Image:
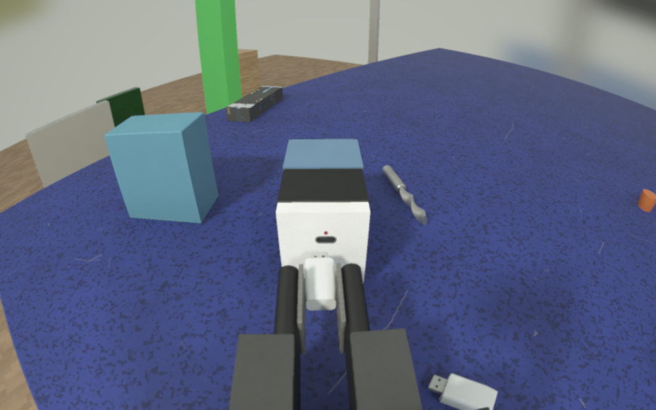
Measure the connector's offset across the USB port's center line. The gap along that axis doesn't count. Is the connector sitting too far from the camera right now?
Yes
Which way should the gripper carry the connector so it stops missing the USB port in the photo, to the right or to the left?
It should carry it to the right.
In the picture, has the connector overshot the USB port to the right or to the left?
It has overshot to the left.
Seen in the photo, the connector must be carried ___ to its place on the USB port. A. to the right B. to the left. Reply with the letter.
A
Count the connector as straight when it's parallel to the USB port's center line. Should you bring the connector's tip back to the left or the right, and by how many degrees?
The right, 2°
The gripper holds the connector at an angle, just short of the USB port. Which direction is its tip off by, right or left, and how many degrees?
Left, 2 degrees
